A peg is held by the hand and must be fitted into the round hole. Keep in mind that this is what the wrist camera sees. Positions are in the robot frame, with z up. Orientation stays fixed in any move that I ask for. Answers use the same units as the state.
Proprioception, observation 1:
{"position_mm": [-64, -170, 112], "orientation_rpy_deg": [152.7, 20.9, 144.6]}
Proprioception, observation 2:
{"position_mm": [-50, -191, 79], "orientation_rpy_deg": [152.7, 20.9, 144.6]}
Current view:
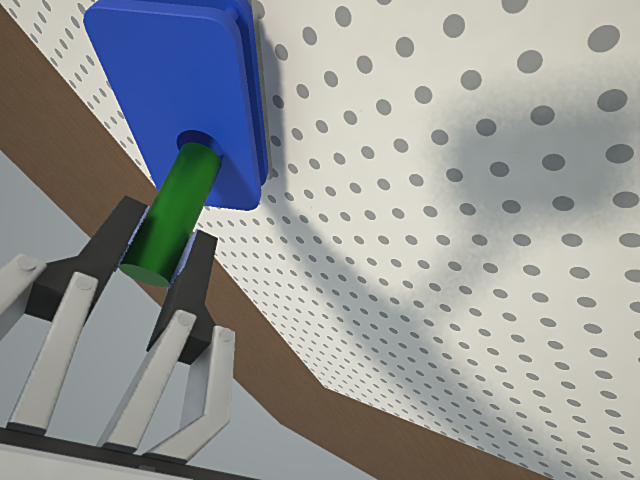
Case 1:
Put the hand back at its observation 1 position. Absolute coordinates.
[-64, -170, 112]
